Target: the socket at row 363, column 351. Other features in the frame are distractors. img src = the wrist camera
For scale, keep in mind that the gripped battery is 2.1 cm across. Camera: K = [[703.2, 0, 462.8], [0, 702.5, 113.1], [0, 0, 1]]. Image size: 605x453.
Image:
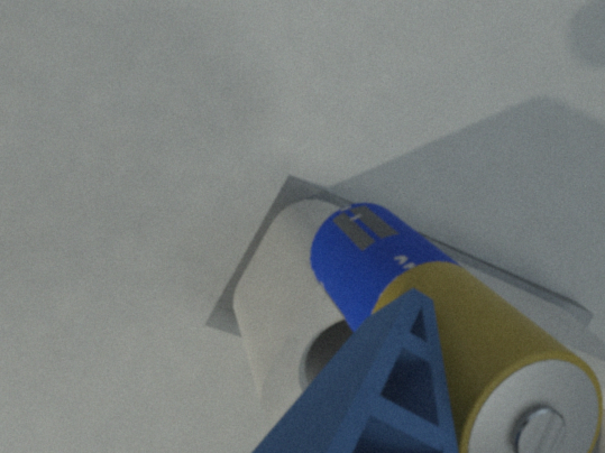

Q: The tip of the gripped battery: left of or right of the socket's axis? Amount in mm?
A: Left, 1.6 mm

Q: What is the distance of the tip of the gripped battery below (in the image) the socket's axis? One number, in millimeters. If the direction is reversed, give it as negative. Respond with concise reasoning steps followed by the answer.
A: Leading end at [358, 250], socket at [351, 363]
Gap along the axis ≈ 15.2 mm
Pushed straight in, it lands at [340, 226]
Its miss has a component of 138.4 px up in the image
Scale that way ≈ 3.91 px/mm
Offset = 138.4 / 3.91 = 35.4 mm
Answer: -35.4

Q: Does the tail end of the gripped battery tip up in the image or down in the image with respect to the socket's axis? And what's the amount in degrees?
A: Up, 2 deg

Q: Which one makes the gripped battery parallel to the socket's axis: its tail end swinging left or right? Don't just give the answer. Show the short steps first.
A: Leading end at [358, 250]
50 mm back along its center line: [464, 358]
If it were straight, that would be at [453, 372]
The difference has a component of 11.0 px right
At about 6.35 px/mm, that's 11.0 / 6.35 = 1.7 mm
Its tail end leans asin(1.7 / 50) = 2° that way, so its leading end points left
Answer: Left

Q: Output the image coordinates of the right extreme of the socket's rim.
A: [395, 353]

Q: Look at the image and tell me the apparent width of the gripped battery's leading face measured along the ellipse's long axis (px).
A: 102 px

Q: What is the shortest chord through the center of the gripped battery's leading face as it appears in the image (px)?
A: 88 px

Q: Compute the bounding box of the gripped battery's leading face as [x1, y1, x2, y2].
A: [309, 202, 404, 297]

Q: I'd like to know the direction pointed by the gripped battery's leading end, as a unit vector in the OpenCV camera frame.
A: [-0.44, -0.15, 0.88]

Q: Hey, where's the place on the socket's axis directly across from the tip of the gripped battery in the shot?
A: [370, 397]
